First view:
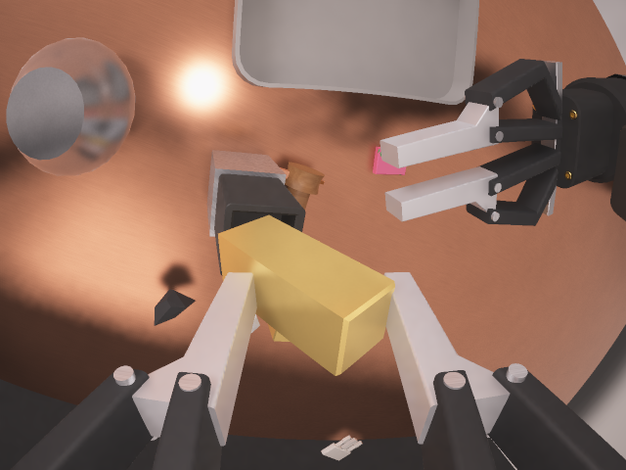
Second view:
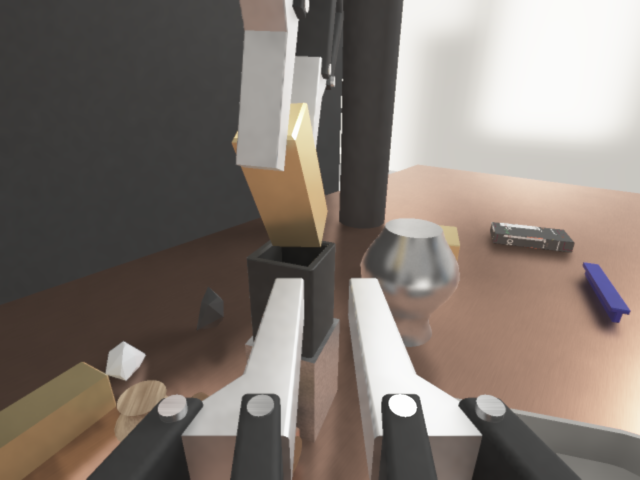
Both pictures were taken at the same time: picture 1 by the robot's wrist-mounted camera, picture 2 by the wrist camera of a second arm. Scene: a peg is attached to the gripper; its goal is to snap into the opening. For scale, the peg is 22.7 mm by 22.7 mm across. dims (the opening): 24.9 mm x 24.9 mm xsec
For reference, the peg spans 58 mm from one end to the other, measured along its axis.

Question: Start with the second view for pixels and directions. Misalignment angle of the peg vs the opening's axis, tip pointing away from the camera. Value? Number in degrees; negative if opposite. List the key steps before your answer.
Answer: If it were straight, the peg would be seen about 69° from end-on
It's seen about 44° from end-on
Its back end leans 69 - 44 = 25° towards the camera, so its tip points away from the camera
So: +25

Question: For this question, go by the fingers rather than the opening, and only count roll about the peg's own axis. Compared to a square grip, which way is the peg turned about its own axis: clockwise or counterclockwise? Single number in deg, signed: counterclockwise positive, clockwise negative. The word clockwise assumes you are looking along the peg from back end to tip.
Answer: -4

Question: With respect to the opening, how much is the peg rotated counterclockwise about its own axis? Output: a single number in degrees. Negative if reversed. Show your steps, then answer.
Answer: Across its tip, its midline runs from (280, 229) to (322, 229)
Matched to the opening, that would run from (281, 226) to (321, 232)
So it's rolled about 10° counterclockwise
So: +10

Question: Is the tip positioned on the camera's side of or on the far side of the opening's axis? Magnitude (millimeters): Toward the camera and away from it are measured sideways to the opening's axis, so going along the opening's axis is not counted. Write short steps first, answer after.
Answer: The second view: tip at (301, 229), opening at (293, 250)
The first view: tip at (244, 249), opening at (262, 243)
Let g be the gap along the axis, d the offset away from the second view's camera, and s the offset to the right in the second view
s ≈ 4.1 mm
In the second view it looks 9.7 mm out along the axis: 0.91 g + 0.41 d - 0.01 s = 9.7
In the first view it looks -7.2 mm across the axis (right is positive): -1.0 d + 0.04 s = -7.2
Solving: g = 7.4 mm, d = 7.4 mm
So: far side, 7.4 mm

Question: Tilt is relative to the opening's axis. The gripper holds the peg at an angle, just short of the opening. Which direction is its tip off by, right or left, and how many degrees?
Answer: Right, 11 degrees

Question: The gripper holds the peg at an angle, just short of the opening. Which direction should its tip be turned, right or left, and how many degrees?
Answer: Left, 11 degrees
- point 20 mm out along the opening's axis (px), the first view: (272, 267)
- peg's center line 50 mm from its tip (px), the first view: (345, 316)
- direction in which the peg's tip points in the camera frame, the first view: [-0.71, -0.37, 0.60]
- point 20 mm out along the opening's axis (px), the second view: (292, 209)
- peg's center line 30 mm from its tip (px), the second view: (287, 181)
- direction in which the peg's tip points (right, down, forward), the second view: [0.15, 0.64, 0.75]
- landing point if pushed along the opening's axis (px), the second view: (301, 243)
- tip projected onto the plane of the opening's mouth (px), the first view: (242, 241)

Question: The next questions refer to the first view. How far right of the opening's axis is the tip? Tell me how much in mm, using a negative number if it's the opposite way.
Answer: -7.4

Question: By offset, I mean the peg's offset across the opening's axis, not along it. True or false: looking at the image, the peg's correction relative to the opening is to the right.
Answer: True
